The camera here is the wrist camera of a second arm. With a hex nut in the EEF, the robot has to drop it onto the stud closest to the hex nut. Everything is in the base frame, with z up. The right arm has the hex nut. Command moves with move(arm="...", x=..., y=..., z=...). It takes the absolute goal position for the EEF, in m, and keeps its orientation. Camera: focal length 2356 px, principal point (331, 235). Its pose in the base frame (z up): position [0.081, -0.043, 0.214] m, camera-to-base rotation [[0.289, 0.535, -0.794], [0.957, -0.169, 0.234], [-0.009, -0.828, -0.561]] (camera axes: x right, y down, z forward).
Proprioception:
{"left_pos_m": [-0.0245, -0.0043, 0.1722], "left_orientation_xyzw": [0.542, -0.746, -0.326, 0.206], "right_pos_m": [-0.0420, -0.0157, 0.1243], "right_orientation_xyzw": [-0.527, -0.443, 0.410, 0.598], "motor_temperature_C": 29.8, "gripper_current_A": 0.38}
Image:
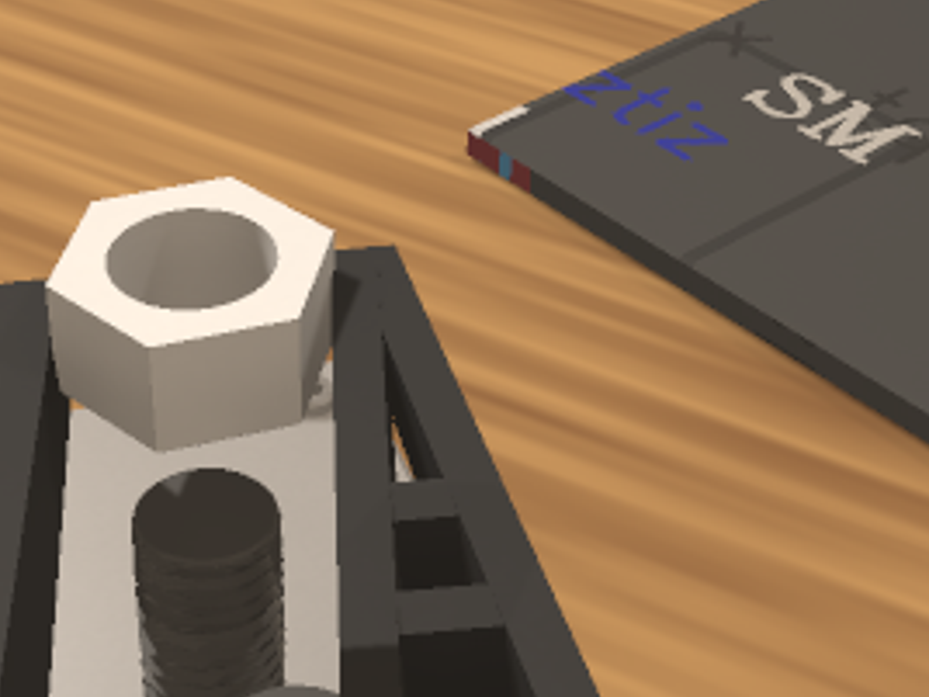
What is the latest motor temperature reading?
29.8 C
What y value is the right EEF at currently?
-0.0157 m
